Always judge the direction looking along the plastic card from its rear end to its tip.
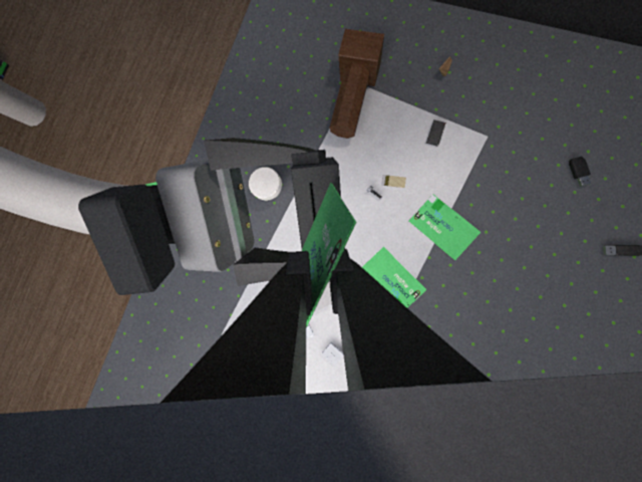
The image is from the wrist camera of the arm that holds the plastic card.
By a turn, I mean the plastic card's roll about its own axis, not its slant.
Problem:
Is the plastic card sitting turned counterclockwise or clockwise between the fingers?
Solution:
clockwise
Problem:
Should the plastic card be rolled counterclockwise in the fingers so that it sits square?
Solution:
yes
